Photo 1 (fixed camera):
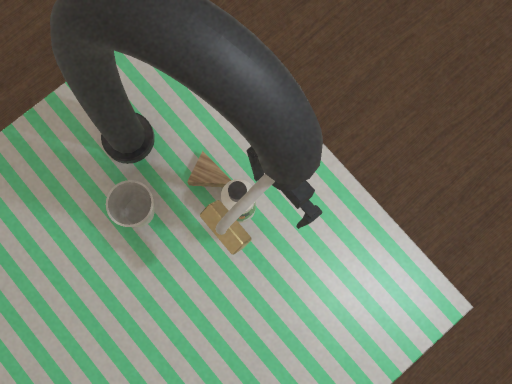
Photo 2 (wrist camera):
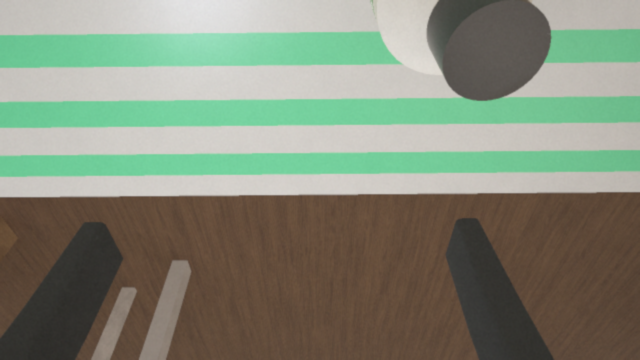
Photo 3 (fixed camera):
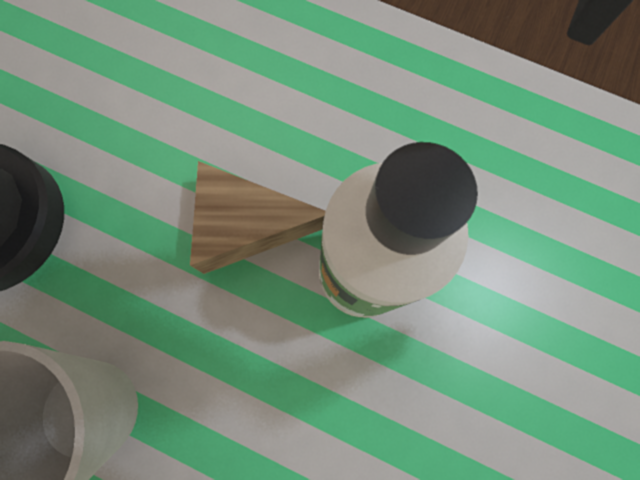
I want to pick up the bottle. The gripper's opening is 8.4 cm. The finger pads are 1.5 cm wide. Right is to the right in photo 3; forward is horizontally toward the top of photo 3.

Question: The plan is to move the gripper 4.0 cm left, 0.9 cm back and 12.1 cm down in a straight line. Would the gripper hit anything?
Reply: Yes.
